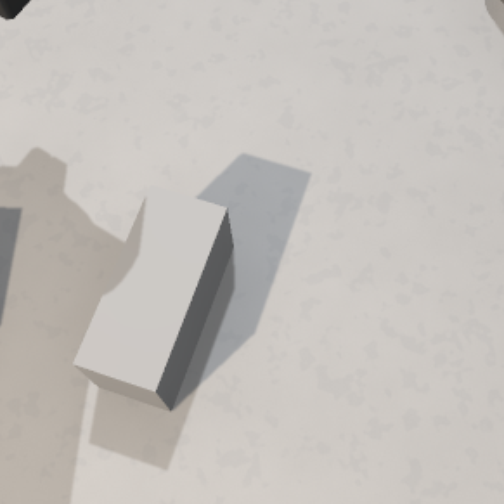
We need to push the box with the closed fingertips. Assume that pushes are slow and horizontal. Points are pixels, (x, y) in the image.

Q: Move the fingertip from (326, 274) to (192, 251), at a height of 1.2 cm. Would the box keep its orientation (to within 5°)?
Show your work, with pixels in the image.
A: In the image, it goes mostly left.
The center of mass is at (161, 300). Projected to the push's height, it's at (164, 306).
The push's line passes above the center of mass.
Pushing left, above the center of mass, turns it counterclockwise.
Answer: No
